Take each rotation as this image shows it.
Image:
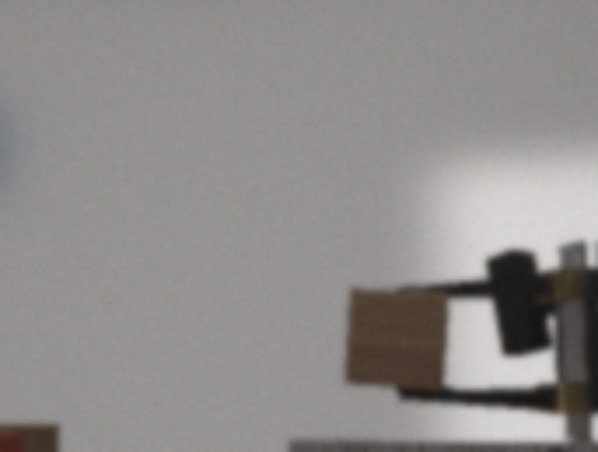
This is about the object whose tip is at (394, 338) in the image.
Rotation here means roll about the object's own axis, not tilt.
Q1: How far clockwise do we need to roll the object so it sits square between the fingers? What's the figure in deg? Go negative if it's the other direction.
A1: -6
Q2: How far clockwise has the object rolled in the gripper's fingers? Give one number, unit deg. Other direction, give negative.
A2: 6
